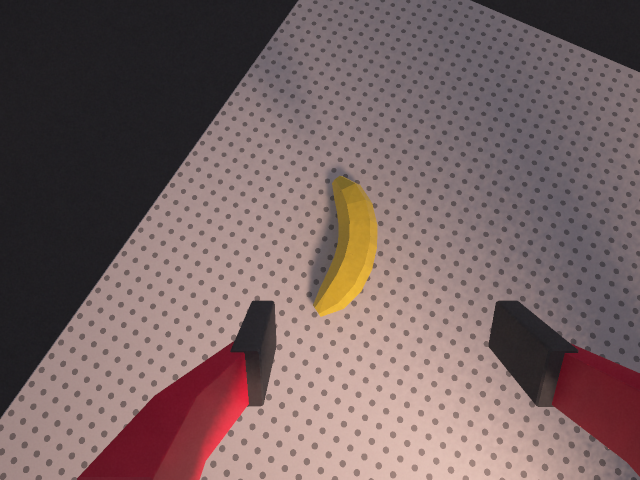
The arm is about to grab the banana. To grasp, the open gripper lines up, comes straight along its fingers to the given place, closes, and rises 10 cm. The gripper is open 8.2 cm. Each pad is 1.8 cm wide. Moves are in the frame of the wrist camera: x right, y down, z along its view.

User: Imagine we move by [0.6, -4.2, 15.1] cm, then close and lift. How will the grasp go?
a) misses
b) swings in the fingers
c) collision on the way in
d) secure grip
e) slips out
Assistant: d
